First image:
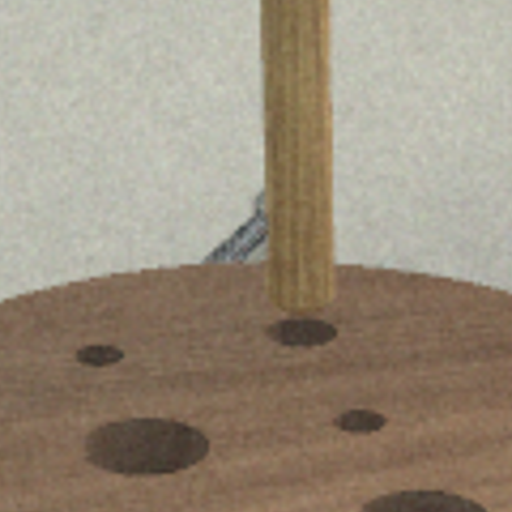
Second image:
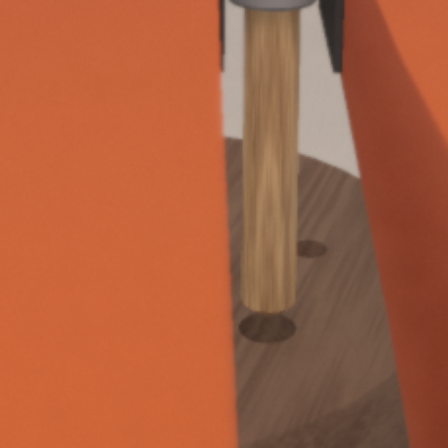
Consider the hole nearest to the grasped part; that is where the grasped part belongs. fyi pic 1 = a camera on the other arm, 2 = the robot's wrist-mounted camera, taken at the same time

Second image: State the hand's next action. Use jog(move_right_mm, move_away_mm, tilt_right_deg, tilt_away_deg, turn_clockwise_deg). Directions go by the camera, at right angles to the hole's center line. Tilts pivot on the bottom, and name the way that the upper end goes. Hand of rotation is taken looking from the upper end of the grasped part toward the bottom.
jog(-0.1, 0.0, 0, -2, 0)
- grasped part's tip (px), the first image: (301, 304)
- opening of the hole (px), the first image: (302, 332)
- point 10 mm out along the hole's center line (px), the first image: (302, 218)
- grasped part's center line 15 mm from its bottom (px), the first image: (297, 132)
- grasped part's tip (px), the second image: (268, 306)
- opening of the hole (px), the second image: (267, 327)
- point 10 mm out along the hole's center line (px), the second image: (269, 238)
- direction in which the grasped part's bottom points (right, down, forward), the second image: [-0.01, 0.97, 0.26]
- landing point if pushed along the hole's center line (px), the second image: (268, 327)
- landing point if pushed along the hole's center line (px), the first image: (301, 332)
